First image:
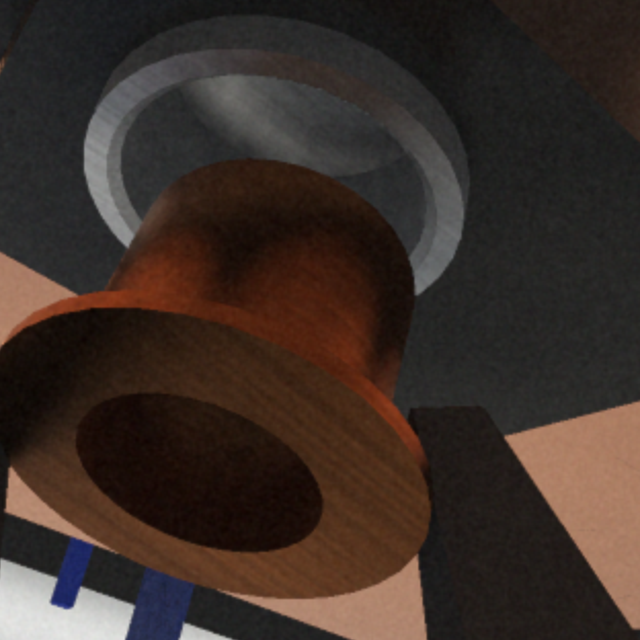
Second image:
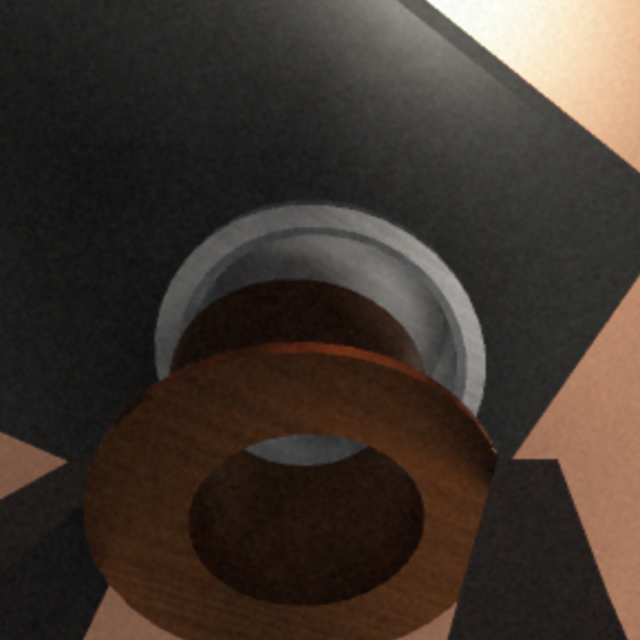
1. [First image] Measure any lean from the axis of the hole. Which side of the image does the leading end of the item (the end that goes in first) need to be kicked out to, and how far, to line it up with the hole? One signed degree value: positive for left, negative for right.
4.4°
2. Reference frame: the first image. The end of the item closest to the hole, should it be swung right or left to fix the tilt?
It should be swung left.
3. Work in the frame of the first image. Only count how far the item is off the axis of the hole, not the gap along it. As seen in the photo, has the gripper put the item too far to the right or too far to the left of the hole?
It has put it too far to the right.
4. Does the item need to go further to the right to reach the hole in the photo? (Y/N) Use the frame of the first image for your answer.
N
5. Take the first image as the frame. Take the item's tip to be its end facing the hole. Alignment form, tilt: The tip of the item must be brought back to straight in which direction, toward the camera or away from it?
The tip must be brought back 12.3° toward the camera.
